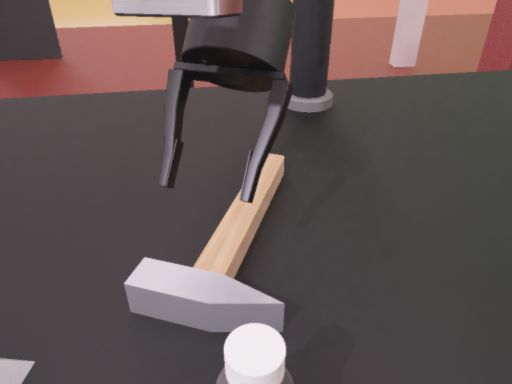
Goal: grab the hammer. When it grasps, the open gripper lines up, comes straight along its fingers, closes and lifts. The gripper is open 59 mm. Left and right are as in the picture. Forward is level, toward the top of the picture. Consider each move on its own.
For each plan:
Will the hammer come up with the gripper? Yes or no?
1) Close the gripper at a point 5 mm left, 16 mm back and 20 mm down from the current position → No
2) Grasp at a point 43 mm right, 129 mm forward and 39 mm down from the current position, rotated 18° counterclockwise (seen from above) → No
